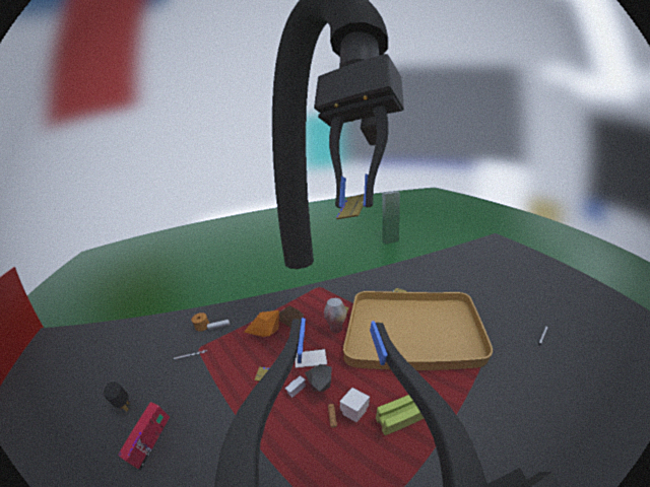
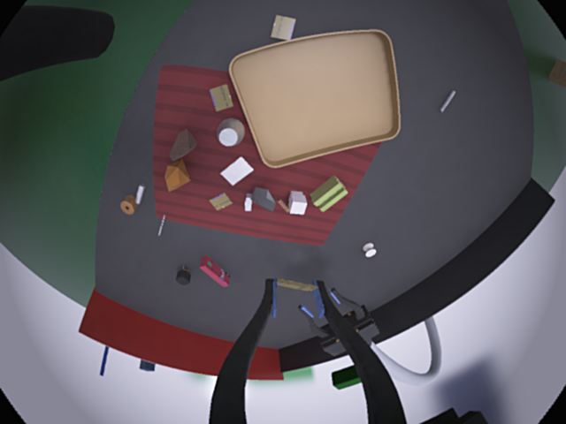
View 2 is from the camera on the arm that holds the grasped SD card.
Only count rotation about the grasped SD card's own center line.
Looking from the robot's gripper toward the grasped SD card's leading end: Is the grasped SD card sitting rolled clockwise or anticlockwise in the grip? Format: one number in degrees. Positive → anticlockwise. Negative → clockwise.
-9
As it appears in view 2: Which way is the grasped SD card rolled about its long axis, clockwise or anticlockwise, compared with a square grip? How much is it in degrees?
9° clockwise
